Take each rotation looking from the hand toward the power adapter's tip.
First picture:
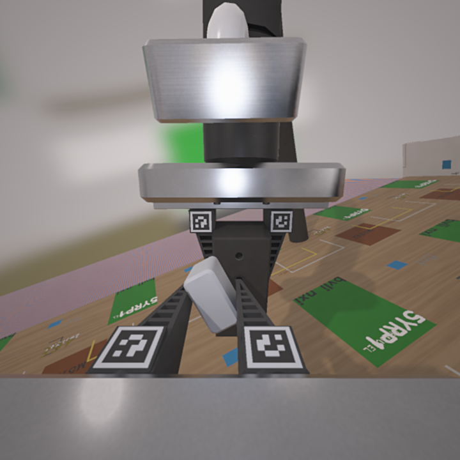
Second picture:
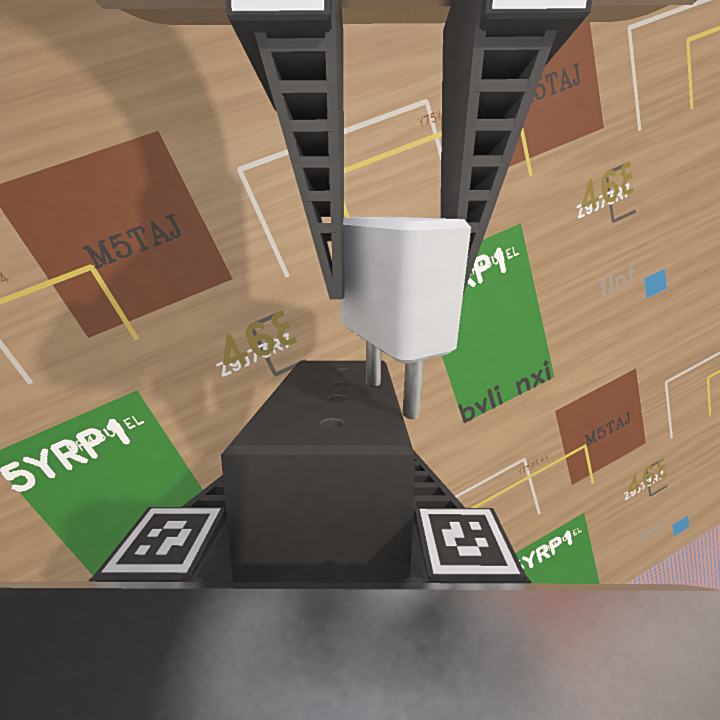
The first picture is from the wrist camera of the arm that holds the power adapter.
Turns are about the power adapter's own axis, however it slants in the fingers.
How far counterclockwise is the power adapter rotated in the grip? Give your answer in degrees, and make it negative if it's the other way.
28
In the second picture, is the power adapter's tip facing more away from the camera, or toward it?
Away
